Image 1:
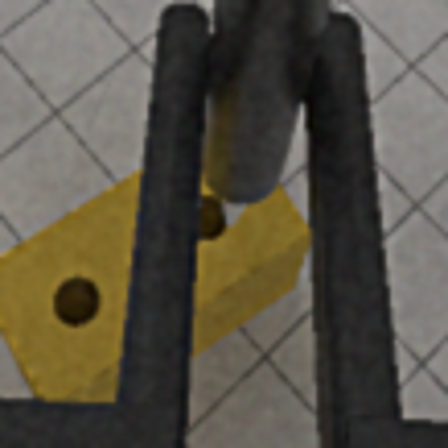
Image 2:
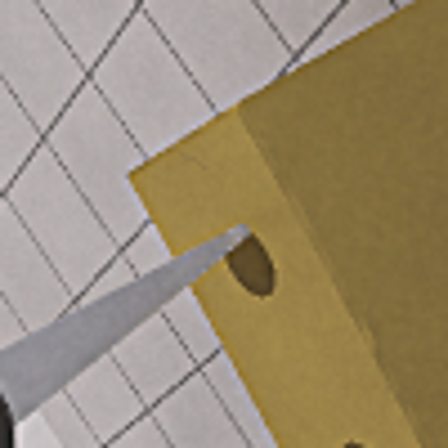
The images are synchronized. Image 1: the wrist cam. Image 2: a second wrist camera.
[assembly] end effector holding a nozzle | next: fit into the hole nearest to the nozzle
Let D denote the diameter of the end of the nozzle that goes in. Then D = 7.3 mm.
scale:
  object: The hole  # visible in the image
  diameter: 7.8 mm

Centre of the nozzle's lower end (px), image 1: (231, 222)
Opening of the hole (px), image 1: (205, 217)
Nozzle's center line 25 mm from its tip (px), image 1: (238, 182)
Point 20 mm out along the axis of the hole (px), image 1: (209, 179)
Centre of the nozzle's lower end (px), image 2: (244, 229)
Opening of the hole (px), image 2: (249, 262)
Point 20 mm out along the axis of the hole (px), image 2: (98, 354)
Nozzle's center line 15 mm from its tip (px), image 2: (137, 301)
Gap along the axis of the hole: 0.6 mm
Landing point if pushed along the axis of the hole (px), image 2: (248, 227)
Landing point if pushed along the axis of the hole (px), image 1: (230, 223)
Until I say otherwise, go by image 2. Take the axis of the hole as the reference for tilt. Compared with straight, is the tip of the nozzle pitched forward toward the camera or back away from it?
The tip is pitched back away from the camera.
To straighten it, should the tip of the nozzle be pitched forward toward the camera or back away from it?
The tip should be pitched forward toward the camera.
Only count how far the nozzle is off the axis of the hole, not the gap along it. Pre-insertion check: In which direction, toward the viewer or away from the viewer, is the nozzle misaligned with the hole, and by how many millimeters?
Toward the viewer, 3.2 mm
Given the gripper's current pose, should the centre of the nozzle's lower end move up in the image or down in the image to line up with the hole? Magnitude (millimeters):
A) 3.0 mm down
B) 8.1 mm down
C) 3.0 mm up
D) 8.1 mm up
A
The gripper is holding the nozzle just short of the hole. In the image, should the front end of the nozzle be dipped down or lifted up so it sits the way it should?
down
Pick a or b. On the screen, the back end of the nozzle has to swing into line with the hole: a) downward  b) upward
b
